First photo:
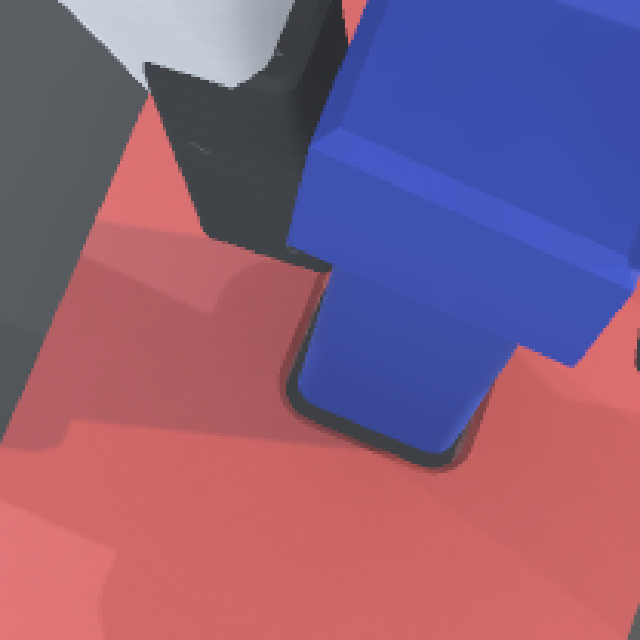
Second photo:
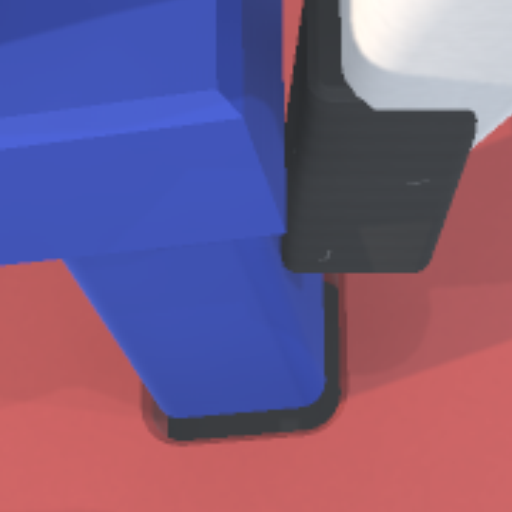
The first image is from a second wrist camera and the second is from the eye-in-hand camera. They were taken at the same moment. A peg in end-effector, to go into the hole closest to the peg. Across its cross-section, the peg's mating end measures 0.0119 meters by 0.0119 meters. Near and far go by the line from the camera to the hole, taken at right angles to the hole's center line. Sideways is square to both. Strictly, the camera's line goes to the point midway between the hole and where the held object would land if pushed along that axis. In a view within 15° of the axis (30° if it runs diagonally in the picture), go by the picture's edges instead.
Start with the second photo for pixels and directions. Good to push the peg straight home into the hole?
Yes. It's lined up and straight, so push it straight in.
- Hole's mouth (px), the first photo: (397, 356)
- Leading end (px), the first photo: (398, 354)
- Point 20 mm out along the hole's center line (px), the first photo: (446, 249)
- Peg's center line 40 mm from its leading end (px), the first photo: (522, 89)
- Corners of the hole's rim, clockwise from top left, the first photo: (341, 236), (513, 311), (452, 476), (276, 403)
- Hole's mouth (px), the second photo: (242, 341)
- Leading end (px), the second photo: (239, 332)
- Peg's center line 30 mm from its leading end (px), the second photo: (132, 111)
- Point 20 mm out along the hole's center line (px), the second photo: (179, 211)
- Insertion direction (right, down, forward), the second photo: [0.24, 0.20, 0.95]
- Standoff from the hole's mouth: 1.1 mm
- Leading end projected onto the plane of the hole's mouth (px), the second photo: (242, 338)
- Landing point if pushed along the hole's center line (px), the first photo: (396, 359)
